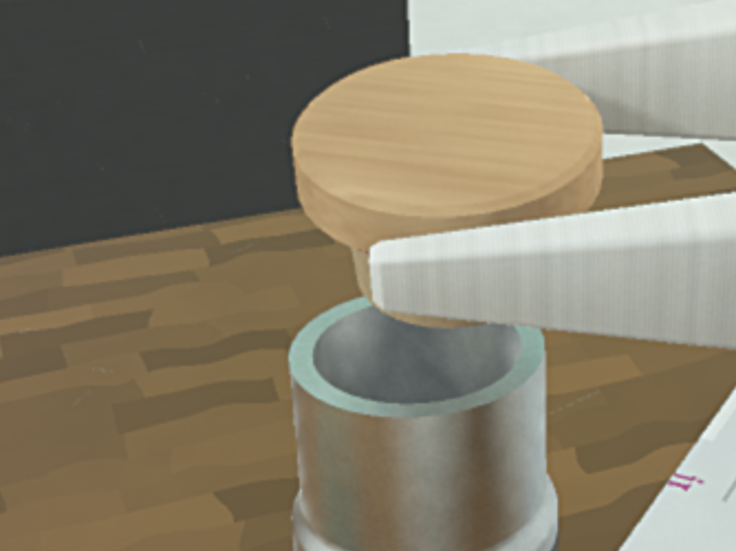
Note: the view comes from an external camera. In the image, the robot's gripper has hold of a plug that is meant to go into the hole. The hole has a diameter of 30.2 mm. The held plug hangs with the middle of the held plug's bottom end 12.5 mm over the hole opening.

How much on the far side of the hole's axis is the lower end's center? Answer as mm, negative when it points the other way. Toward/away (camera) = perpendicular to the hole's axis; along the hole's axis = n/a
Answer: 1
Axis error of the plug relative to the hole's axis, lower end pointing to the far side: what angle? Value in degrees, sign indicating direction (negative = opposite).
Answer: 9
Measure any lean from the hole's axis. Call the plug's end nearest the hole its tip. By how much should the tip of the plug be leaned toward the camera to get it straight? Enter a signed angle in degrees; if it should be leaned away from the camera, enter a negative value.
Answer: 9°
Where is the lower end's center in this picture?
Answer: (455, 266)
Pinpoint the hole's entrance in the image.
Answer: (417, 347)
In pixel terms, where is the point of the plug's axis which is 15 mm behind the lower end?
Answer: (450, 178)
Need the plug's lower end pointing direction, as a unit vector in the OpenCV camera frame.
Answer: [0.00, 0.84, 0.54]
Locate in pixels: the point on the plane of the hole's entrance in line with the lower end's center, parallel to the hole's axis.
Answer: (458, 343)
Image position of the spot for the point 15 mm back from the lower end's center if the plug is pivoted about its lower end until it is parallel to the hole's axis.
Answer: (451, 169)
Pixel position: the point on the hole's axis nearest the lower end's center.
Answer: (414, 270)
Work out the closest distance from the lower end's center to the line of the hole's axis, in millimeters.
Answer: 6
